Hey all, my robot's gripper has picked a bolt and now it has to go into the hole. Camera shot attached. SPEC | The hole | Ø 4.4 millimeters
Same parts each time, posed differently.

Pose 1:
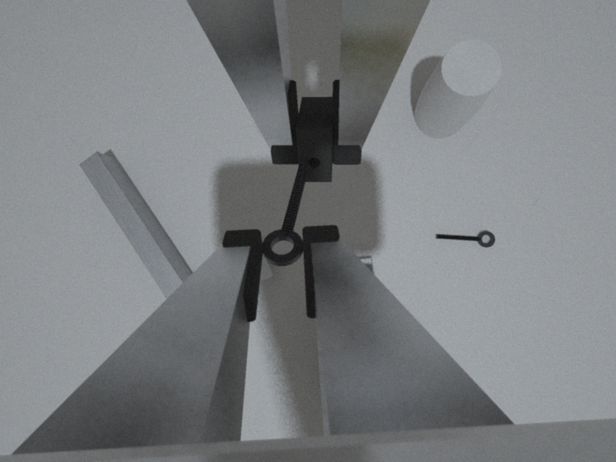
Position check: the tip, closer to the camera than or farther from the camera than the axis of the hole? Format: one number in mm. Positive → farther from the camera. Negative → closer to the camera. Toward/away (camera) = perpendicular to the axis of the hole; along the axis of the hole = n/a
+0.7
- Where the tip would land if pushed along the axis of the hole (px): [304, 163]
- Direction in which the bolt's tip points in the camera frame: [0.17, -0.78, 0.59]
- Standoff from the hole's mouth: 0.5 mm

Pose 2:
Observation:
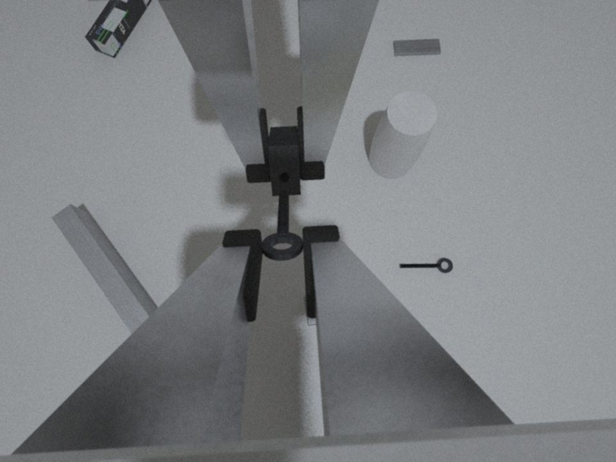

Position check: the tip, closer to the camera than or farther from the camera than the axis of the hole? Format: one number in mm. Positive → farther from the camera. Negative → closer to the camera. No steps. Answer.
0.0
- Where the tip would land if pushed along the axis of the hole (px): [284, 177]
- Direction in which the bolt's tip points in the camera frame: [-0.04, -0.53, 0.85]
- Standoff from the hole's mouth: 14.2 mm

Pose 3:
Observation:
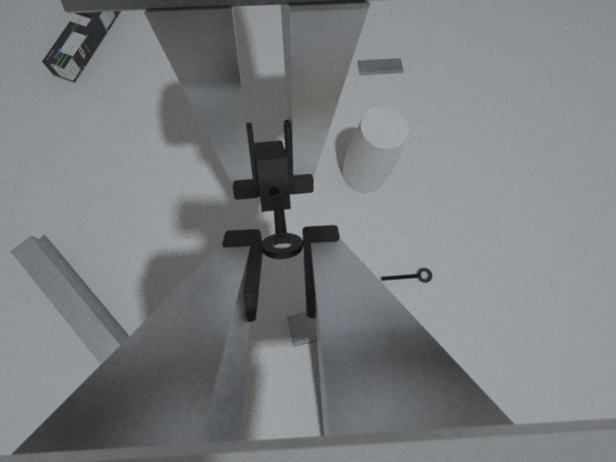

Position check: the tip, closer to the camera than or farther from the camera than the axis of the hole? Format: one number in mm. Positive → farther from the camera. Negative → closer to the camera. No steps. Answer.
-0.4
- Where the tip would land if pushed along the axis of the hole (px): [276, 190]
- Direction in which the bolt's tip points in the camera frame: [-0.11, -0.46, 0.88]
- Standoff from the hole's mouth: 8.2 mm

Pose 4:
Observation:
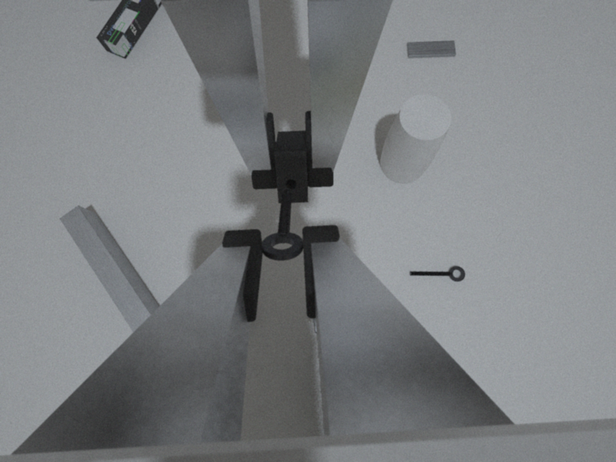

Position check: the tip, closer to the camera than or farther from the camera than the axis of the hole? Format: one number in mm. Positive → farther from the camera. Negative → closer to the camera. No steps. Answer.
+0.2
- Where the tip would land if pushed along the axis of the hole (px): [287, 184]
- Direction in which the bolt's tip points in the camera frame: [-0.01, -0.52, 0.85]
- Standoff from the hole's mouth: 7.2 mm

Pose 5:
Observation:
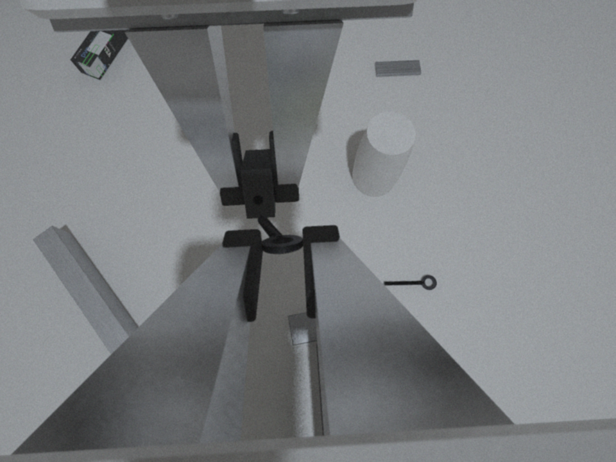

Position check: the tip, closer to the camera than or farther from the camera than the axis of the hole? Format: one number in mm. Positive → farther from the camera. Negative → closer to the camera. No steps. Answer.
+1.8
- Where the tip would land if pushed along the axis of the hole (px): [263, 205]
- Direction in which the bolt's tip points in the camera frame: [-0.28, -0.23, 0.93]
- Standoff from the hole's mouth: 13.4 mm

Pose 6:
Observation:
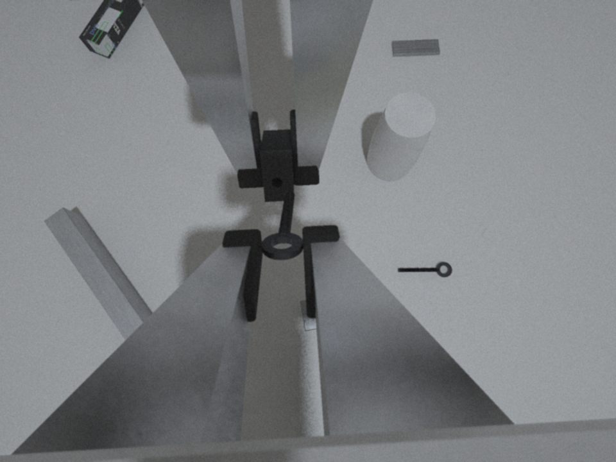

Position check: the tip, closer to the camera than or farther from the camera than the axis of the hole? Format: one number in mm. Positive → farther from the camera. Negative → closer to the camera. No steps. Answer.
+0.9
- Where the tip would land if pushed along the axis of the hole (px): [289, 185]
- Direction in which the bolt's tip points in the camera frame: [0.02, -0.50, 0.87]
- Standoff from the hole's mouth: 8.5 mm

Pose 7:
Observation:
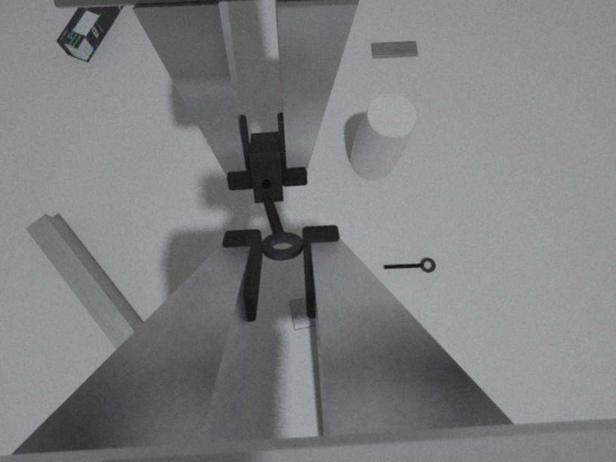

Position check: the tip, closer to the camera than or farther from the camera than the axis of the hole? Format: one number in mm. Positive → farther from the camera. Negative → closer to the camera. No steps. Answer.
-1.5
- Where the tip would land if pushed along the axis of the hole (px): [266, 181]
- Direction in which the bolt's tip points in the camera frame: [-0.23, -0.51, 0.83]
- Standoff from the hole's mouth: 12.0 mm

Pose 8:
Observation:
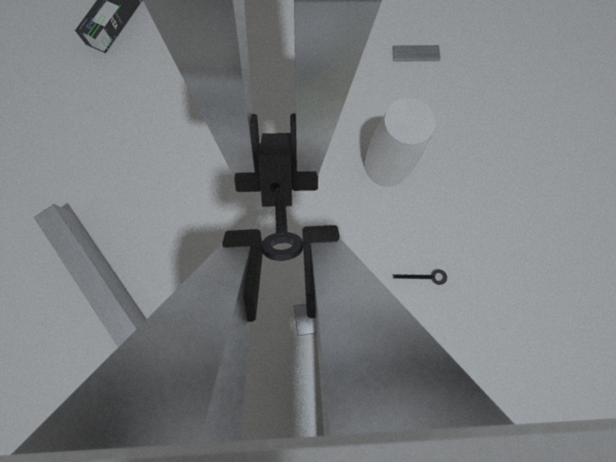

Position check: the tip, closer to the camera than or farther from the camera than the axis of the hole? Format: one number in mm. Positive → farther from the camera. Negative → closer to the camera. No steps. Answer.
-0.3
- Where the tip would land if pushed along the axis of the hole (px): [280, 187]
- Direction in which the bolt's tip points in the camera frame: [-0.08, -0.53, 0.84]
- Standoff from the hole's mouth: 3.9 mm
